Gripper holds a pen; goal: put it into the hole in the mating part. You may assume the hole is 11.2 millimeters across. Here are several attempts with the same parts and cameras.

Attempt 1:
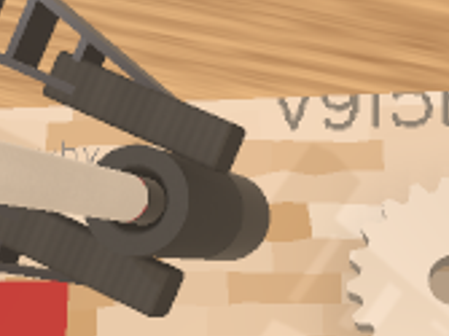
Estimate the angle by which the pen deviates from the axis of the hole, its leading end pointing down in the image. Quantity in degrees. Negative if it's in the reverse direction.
0
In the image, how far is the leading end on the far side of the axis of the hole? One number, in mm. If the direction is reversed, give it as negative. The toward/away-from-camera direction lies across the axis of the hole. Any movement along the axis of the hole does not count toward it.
-5.7
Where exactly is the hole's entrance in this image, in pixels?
(135, 199)
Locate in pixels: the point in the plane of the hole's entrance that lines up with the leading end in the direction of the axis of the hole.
(166, 205)
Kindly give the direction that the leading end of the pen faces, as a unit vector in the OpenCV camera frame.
[0.21, 0.08, 0.97]
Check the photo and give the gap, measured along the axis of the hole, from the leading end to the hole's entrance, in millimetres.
11.2

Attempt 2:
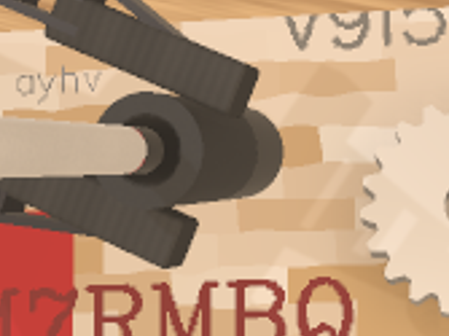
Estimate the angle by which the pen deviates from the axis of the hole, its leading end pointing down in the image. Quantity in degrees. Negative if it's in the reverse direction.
0
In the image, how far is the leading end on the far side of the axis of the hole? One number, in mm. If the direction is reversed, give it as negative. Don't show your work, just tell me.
0.0
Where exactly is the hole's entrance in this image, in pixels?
(146, 150)
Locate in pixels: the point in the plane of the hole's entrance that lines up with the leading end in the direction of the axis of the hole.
(146, 150)
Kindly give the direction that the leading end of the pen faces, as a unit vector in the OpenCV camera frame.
[0.21, -0.02, 0.98]
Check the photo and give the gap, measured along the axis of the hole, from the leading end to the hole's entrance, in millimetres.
1.3

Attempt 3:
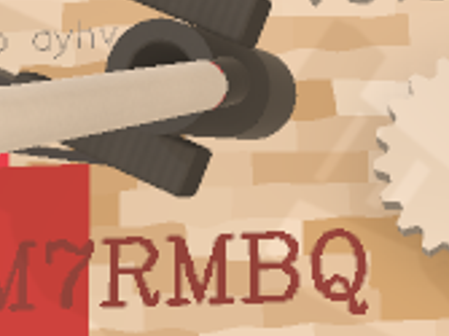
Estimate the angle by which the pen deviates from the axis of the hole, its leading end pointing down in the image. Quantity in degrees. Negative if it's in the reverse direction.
-9
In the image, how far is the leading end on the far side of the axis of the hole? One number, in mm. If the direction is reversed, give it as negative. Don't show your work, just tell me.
-13.9
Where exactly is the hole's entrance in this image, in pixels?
(159, 76)
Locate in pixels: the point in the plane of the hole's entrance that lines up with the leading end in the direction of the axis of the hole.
(241, 83)
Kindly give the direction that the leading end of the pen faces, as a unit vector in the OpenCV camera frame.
[0.37, -0.14, 0.92]
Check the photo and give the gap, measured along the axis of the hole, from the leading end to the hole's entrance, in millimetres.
6.4

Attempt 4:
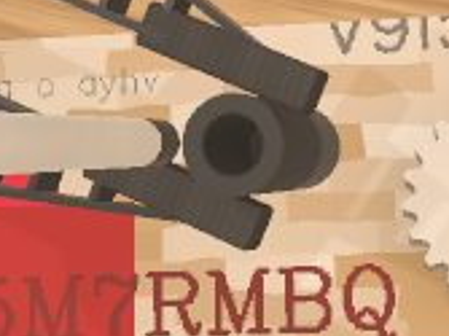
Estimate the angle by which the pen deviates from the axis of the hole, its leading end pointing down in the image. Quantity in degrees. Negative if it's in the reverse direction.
-1
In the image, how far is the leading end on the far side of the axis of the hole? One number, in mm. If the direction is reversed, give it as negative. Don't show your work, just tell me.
4.2
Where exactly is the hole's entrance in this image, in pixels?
(232, 144)
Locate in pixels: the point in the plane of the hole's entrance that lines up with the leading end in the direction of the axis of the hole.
(210, 144)
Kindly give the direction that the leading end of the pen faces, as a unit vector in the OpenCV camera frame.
[0.24, -0.03, 0.97]
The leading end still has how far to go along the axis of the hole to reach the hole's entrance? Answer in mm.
Unclear when looking along the axis: about 22 to 47 mm. A look from the side would help.

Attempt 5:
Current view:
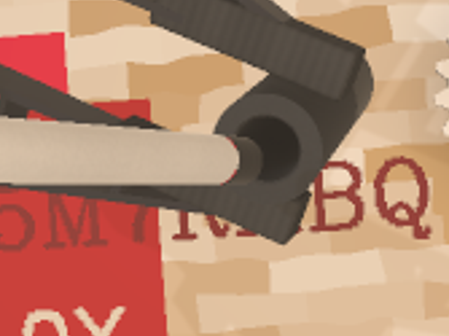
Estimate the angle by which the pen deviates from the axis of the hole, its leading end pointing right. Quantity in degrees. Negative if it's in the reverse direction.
12
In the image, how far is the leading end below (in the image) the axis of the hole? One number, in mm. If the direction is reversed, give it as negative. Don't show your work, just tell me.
-1.4
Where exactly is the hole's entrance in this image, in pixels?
(266, 149)
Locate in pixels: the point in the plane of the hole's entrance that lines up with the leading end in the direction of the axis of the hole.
(263, 141)
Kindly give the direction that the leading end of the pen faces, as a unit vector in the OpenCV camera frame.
[0.40, 0.00, 0.92]
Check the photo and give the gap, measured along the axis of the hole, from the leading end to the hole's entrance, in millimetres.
13.6

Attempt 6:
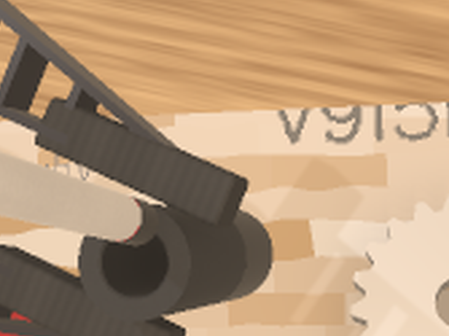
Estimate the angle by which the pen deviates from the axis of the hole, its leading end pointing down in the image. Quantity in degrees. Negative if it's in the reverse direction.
5
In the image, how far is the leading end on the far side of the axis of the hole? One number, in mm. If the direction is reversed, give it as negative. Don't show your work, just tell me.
-1.5
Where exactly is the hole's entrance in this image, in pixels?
(133, 262)
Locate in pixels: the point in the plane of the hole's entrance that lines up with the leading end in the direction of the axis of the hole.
(141, 222)
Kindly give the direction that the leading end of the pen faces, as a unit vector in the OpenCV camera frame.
[0.20, 0.12, 0.97]
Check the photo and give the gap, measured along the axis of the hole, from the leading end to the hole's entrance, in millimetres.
1.6
